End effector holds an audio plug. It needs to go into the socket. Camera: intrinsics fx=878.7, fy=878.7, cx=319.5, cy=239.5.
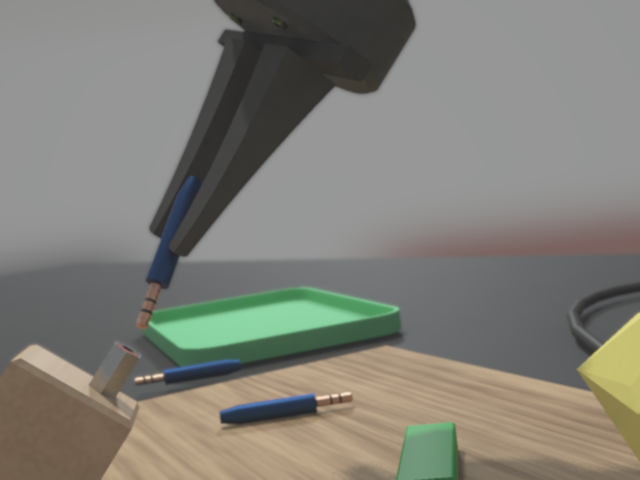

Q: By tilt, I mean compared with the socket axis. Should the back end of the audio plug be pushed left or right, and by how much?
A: Right, 11°
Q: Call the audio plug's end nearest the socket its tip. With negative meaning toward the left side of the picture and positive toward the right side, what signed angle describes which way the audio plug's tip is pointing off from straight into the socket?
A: +11°
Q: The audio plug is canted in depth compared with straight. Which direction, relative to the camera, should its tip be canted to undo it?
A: Away from the camera
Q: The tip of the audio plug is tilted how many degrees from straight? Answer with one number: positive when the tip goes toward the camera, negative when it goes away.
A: +25°
